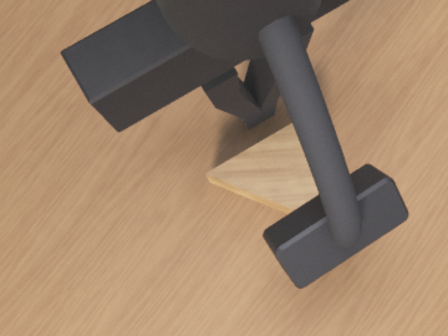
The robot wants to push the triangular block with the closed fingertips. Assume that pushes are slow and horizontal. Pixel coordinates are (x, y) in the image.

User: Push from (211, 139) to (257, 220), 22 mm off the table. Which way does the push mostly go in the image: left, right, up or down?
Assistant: down

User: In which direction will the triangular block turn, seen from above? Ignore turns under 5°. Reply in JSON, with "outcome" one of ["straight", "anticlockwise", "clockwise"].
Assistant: {"outcome": "anticlockwise"}
